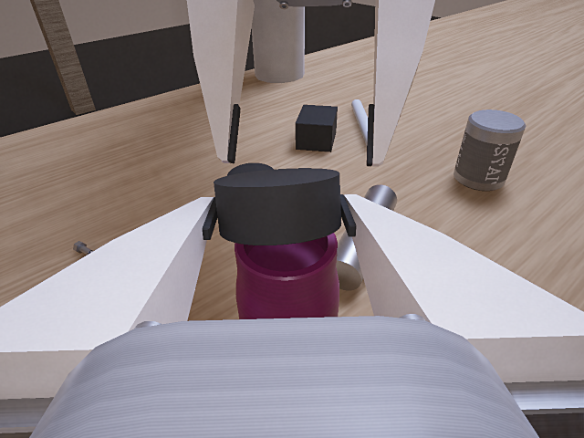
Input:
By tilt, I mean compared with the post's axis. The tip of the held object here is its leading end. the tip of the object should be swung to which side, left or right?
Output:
left
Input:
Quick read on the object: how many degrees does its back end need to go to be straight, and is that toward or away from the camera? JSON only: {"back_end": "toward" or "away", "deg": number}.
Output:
{"back_end": "toward", "deg": 24}
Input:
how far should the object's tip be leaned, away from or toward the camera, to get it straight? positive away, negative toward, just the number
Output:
+24°
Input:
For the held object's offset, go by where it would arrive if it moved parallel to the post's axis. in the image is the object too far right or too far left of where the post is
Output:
too far left
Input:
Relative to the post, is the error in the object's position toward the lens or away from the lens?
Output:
Toward the lens
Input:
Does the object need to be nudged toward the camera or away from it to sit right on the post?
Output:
Away from it
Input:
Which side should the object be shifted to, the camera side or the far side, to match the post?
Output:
The far side, 4.2 mm.
